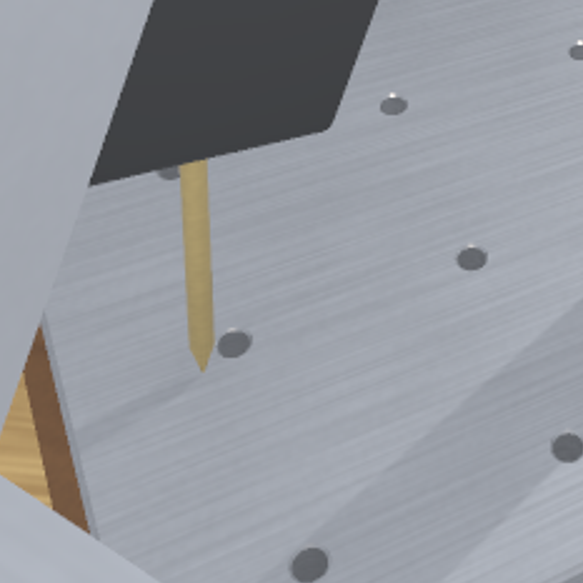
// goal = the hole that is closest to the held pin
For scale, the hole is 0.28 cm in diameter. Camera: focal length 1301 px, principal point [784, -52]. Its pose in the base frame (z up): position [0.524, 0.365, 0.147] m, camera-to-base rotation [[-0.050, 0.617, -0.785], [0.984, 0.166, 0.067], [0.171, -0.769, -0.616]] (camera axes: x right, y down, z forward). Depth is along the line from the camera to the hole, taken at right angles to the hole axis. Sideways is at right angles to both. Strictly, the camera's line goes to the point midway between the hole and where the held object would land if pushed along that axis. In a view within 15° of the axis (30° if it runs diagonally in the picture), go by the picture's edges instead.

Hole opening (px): [233, 342]
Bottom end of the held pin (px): [203, 370]
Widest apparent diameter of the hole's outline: 34 px
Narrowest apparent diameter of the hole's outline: 25 px
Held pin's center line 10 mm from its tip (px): [198, 281]
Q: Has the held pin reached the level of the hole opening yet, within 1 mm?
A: Yes
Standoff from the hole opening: 0.2 mm
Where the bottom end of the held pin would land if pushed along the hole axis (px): [203, 372]
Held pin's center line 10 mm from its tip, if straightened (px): [190, 302]
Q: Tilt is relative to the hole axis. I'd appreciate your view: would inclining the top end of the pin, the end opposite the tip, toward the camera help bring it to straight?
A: Yes
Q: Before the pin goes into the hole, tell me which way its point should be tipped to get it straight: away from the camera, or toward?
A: Away
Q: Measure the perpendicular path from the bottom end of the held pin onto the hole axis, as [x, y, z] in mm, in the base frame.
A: [-3.3, 1.4, 0.0]
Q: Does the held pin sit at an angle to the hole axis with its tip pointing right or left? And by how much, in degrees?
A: 5° left
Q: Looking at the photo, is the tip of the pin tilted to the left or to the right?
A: To the left.
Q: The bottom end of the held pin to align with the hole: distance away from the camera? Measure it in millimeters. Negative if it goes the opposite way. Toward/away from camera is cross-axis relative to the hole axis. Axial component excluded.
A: 2.2
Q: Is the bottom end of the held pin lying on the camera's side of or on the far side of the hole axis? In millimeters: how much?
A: 2.2 mm to the camera's side
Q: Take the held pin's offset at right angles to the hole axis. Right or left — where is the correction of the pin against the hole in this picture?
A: Right
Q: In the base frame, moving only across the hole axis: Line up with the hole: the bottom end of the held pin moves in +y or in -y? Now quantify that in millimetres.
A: 1.4 mm +y
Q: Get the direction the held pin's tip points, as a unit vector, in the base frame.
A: [0.23, 0.03, -0.97]
